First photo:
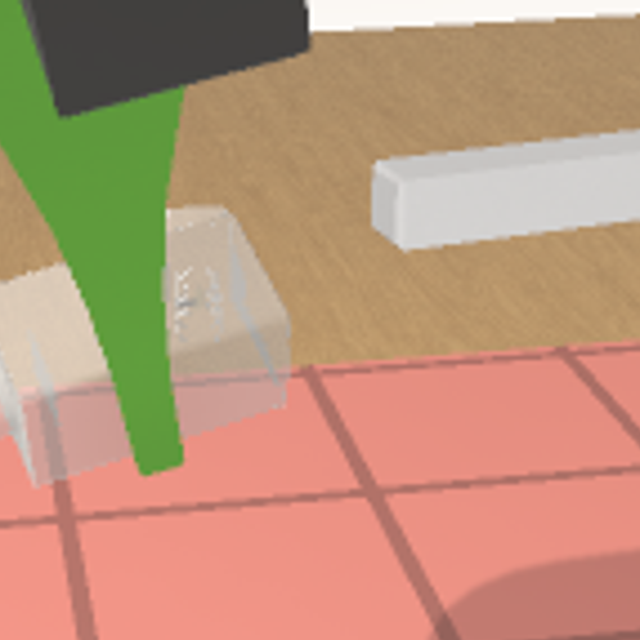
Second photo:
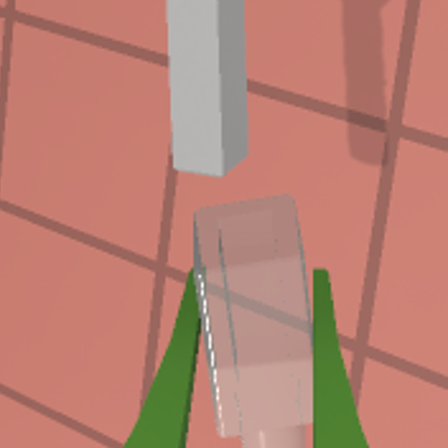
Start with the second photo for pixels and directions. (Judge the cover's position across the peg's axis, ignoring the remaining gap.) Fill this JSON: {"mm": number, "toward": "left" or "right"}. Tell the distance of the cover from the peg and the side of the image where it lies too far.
{"mm": 3.9, "toward": "right"}

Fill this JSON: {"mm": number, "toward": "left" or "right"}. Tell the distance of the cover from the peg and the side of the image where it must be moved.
{"mm": 3.9, "toward": "left"}

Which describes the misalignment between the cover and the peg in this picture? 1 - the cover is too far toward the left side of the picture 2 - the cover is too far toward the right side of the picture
2

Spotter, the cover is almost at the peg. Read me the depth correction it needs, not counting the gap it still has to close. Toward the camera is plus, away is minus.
+7.3 mm

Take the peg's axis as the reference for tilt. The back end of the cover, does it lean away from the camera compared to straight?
Yes

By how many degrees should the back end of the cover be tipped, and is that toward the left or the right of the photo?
5.1°, toward the left.

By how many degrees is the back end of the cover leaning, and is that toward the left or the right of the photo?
5.1°, toward the right.
